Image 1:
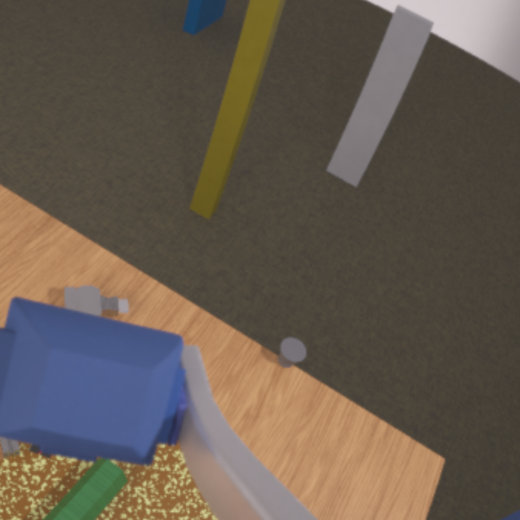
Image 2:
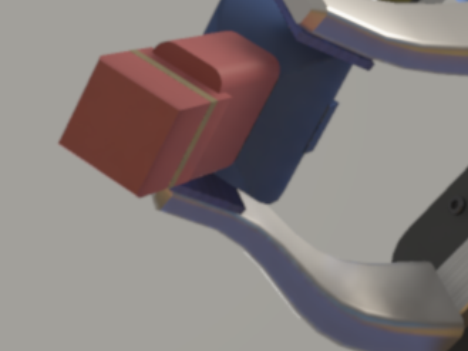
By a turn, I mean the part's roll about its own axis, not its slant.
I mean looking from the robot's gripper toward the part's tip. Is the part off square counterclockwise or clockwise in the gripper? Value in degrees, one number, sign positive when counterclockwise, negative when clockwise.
-13
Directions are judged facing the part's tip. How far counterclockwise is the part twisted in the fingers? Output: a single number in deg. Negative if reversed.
+13
